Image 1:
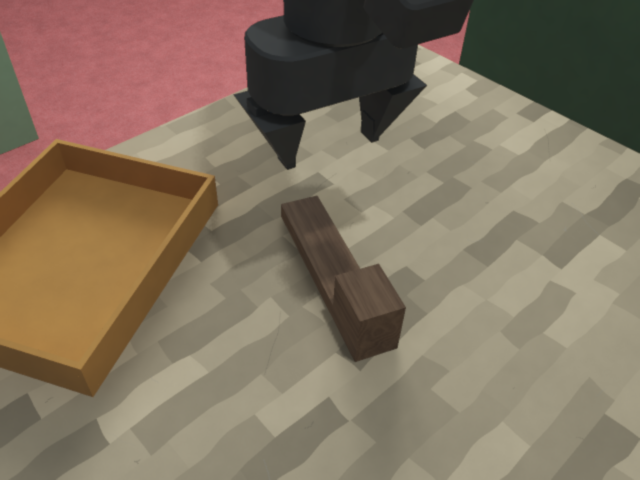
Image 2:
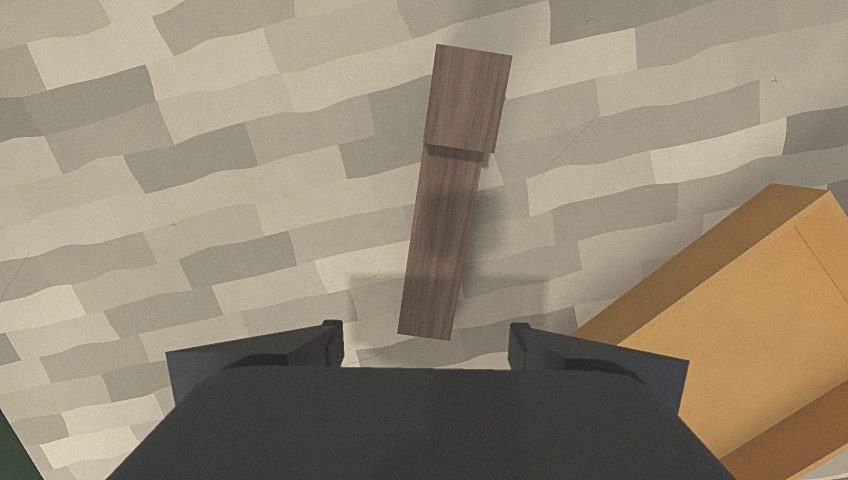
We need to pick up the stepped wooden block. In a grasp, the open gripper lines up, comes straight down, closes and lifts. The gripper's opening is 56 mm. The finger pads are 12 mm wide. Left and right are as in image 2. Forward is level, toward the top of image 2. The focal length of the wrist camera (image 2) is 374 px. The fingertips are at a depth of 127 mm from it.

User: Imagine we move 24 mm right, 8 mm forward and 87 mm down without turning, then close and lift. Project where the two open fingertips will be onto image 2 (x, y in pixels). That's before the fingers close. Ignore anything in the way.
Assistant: [420, 246] and [521, 248]

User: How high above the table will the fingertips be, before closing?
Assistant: 6 mm

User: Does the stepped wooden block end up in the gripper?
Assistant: No.

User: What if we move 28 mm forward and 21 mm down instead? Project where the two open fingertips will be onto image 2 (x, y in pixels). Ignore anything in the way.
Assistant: [352, 243] and [501, 245]

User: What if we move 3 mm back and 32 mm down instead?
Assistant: [360, 305] and [492, 307]
